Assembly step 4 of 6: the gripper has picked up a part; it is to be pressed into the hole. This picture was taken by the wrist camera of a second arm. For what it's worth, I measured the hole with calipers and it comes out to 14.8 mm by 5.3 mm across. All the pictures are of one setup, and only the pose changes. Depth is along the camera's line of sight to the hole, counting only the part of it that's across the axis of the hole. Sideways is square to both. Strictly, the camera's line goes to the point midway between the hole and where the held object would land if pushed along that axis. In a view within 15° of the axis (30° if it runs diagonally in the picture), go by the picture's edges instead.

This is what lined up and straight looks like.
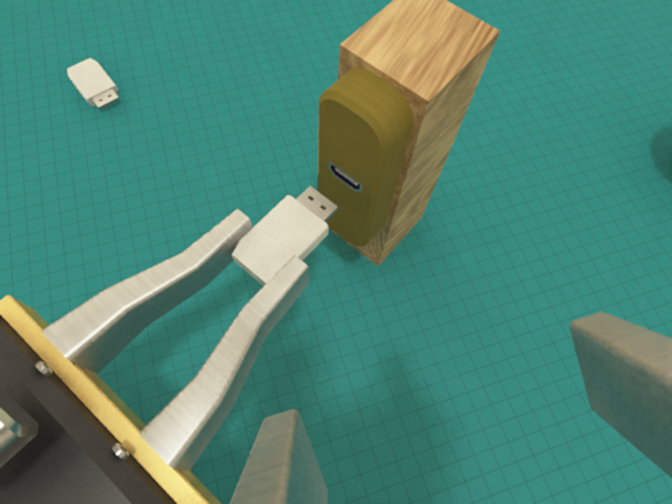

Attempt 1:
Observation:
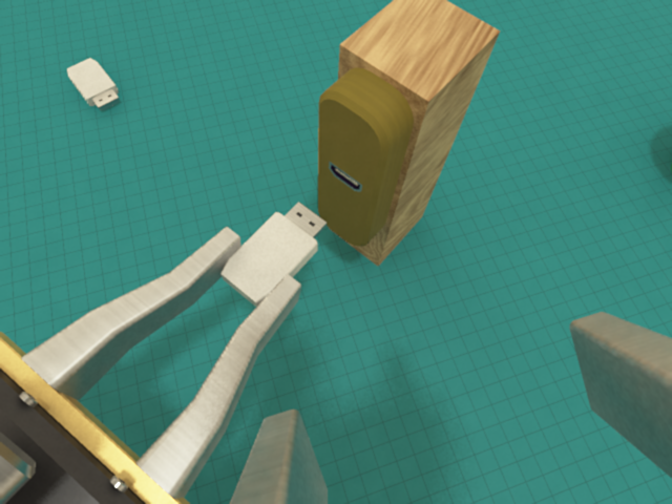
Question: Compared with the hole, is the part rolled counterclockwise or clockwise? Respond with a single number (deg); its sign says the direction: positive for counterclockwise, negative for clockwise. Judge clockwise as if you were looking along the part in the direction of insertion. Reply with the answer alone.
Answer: 0
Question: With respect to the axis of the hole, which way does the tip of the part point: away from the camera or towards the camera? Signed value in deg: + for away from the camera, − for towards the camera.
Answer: 1
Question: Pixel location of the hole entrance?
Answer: x=345, y=178
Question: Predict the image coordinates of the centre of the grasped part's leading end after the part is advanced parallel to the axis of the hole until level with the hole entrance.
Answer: x=345, y=182

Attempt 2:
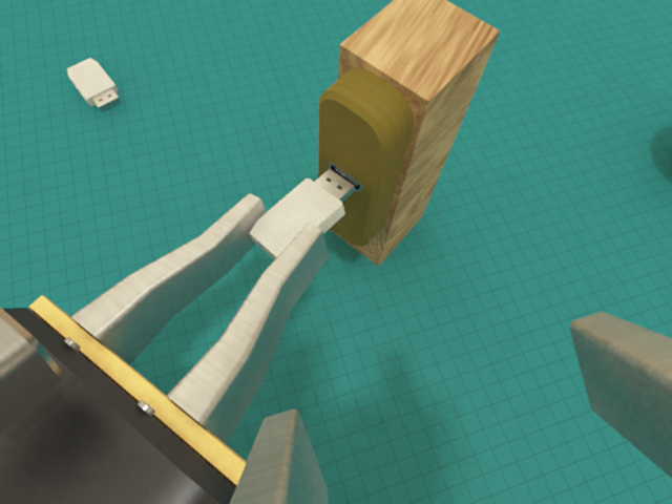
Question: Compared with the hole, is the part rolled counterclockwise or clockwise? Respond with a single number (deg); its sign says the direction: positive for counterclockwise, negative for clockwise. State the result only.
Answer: 14
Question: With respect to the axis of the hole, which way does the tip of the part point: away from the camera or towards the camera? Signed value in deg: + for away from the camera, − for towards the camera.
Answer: -6
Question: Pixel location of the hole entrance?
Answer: x=345, y=178
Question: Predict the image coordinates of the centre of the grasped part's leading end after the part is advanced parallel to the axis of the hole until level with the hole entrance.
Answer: x=347, y=176

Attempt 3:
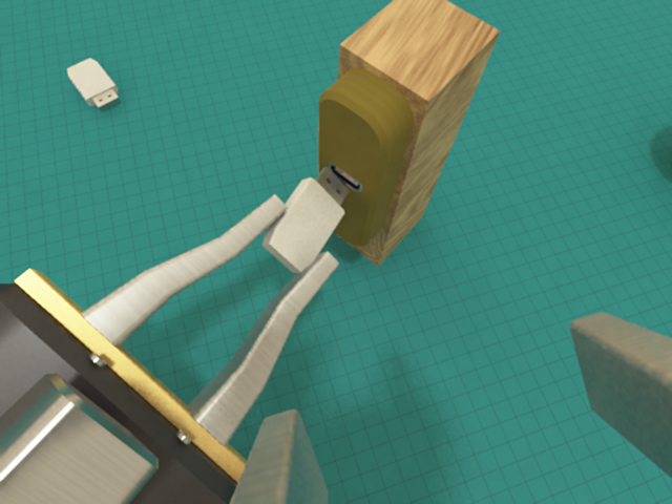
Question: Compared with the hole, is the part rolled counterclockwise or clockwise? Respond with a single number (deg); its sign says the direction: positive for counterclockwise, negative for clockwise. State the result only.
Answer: -40
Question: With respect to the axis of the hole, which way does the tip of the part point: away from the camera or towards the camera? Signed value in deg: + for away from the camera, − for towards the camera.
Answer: 4
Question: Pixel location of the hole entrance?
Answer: x=345, y=178
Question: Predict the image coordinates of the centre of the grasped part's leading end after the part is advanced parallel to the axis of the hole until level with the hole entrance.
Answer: x=337, y=177

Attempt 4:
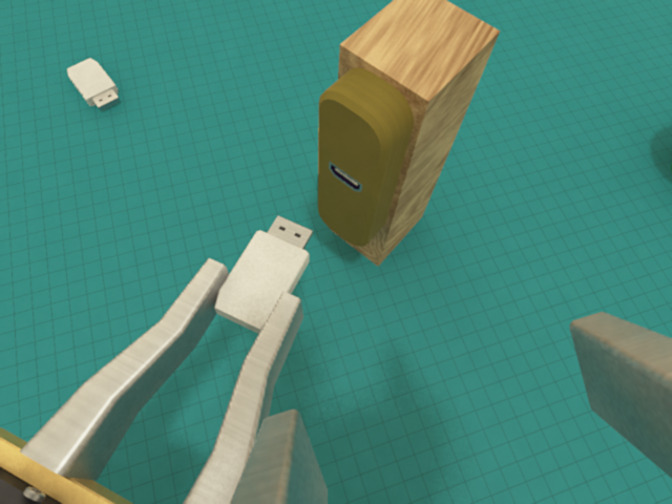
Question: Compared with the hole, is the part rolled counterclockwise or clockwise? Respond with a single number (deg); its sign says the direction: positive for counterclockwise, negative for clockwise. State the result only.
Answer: 0
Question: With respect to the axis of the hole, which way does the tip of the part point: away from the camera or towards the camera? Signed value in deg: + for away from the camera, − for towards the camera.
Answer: 8
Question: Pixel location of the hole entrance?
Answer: x=345, y=178
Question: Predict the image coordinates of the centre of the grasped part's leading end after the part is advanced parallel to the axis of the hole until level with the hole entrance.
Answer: x=348, y=173

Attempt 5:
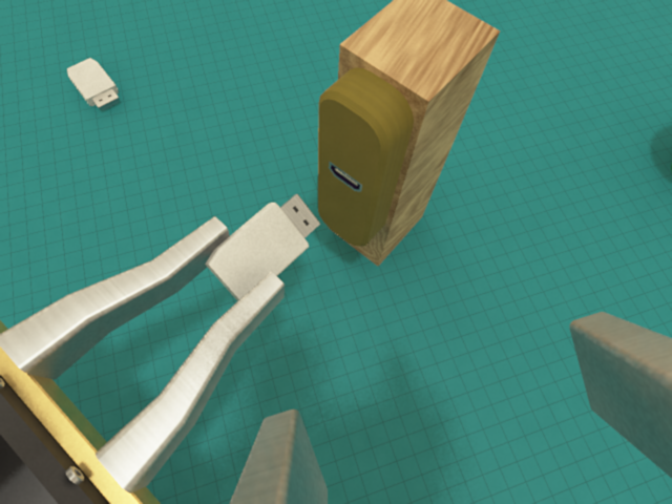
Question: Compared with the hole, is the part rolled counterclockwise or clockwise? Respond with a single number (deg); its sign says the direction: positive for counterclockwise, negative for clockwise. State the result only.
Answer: -33
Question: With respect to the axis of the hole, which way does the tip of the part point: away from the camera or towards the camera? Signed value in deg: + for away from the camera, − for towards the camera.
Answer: -1
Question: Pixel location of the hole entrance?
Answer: x=345, y=178
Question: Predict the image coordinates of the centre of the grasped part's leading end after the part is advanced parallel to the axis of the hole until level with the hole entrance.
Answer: x=345, y=171

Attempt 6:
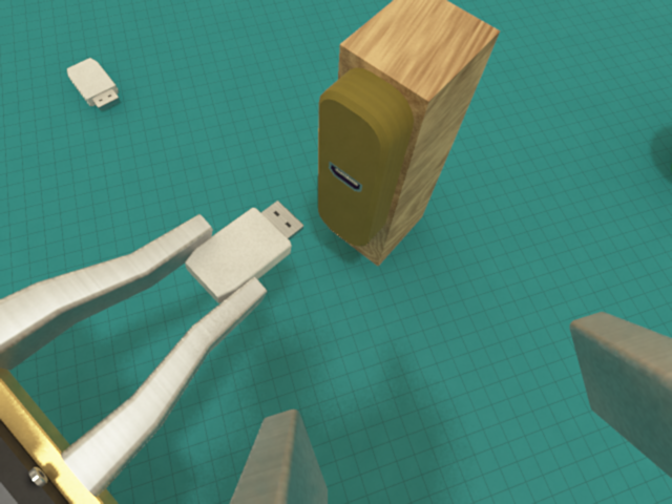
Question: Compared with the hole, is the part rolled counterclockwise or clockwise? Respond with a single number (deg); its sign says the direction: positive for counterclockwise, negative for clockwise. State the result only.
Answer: -3
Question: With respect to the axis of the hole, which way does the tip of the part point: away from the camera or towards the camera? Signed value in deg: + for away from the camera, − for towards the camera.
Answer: 4
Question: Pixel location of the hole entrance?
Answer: x=345, y=178
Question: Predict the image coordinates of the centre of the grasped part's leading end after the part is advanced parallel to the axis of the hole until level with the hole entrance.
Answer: x=338, y=169

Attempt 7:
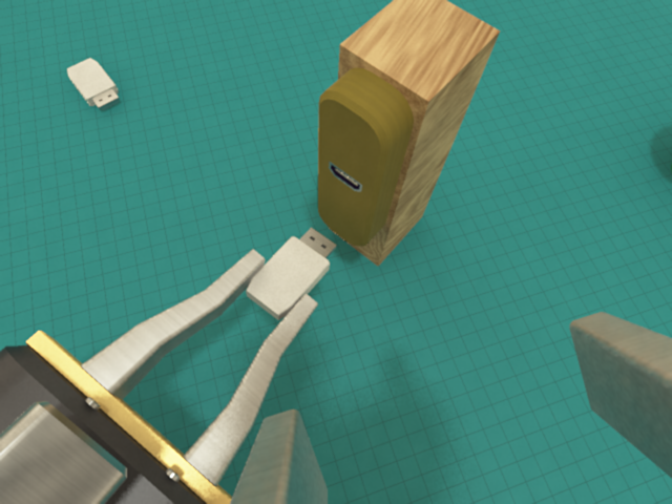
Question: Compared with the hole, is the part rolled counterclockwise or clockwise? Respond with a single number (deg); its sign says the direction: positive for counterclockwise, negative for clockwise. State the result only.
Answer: 1
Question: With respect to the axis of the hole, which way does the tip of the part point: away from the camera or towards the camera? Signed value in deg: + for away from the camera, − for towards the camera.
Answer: 5
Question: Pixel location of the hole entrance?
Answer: x=345, y=178
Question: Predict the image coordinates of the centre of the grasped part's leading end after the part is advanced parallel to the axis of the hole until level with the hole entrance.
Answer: x=344, y=217
